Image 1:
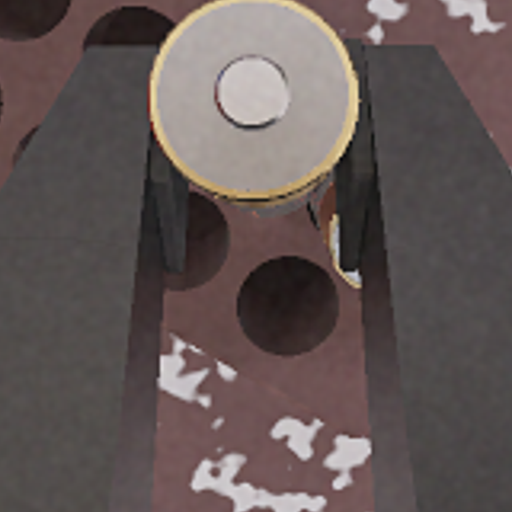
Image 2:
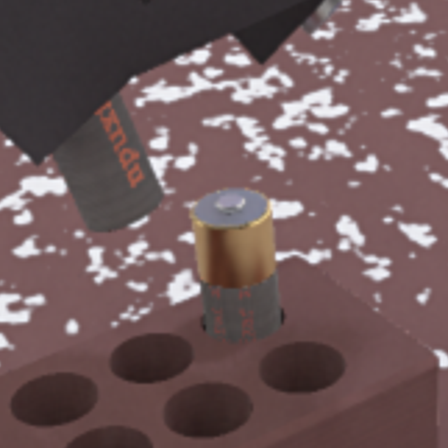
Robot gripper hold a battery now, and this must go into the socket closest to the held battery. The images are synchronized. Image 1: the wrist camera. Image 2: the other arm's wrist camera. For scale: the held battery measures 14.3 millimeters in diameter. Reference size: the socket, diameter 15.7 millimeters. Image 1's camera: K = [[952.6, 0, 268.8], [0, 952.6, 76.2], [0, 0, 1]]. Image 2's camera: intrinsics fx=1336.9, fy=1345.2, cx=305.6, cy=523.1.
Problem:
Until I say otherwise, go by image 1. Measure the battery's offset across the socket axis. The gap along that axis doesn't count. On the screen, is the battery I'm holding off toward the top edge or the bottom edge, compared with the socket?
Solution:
top

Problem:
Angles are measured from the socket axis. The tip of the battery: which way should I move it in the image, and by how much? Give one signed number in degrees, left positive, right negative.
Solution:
4°

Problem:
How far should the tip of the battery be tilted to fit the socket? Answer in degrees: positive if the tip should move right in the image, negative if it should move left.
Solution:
-4°

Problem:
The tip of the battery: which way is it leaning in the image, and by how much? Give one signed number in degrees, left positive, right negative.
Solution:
-4°

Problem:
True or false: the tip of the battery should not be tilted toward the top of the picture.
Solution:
False

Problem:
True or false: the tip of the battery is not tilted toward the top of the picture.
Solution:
True

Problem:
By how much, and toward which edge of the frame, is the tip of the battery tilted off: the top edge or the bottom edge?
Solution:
15° toward the bottom edge

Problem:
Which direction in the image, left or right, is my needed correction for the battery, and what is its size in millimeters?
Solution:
Left, 1.4 mm
